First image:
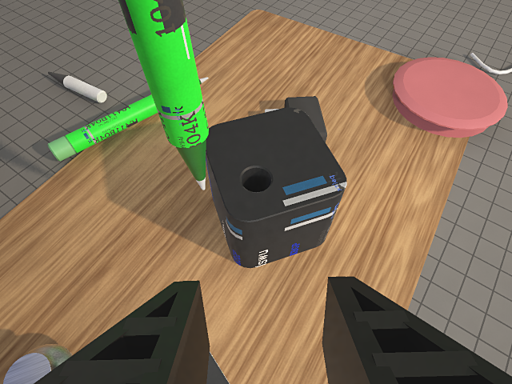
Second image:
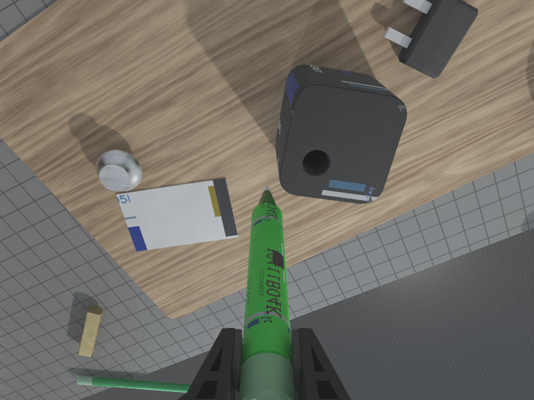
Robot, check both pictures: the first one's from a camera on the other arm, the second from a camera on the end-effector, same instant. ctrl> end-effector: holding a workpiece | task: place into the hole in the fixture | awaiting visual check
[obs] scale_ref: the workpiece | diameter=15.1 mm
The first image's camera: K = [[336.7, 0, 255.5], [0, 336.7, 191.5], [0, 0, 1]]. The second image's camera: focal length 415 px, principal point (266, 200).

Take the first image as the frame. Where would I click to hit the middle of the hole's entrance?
(256, 178)
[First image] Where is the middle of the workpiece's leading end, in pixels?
(203, 188)
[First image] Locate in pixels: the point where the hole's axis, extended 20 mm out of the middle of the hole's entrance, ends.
(256, 153)
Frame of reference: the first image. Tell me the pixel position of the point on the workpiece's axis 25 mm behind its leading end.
(192, 150)
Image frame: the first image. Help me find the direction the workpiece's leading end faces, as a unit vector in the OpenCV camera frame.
[0.03, 0.57, 0.82]
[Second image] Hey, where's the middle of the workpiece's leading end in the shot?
(267, 187)
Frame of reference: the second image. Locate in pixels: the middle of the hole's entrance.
(316, 162)
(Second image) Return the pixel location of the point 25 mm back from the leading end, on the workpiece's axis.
(267, 207)
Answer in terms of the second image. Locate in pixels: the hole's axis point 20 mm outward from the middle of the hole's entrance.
(321, 177)
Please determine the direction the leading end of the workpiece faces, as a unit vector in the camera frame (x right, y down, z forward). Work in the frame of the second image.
[0.00, -0.44, 0.90]
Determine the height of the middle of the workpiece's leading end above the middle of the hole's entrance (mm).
19 mm
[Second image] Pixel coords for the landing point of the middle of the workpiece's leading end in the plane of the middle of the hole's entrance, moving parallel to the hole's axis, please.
(266, 172)
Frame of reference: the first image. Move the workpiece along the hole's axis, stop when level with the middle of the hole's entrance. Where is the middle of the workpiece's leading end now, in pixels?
(208, 211)
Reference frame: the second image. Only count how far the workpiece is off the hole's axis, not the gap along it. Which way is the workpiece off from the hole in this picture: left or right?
left
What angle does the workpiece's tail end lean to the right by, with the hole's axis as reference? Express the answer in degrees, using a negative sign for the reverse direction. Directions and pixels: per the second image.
-1.2
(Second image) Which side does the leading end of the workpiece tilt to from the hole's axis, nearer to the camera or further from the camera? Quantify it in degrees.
further, 2.0 deg
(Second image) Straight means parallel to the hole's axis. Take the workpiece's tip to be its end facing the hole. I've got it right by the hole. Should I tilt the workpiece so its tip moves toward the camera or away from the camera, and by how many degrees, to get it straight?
Tip toward the camera, 2.0°
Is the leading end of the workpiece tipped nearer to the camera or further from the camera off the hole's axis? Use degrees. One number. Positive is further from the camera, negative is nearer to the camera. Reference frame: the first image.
-1.0
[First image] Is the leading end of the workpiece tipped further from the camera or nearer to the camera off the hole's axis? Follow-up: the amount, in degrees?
nearer, 1.0 deg
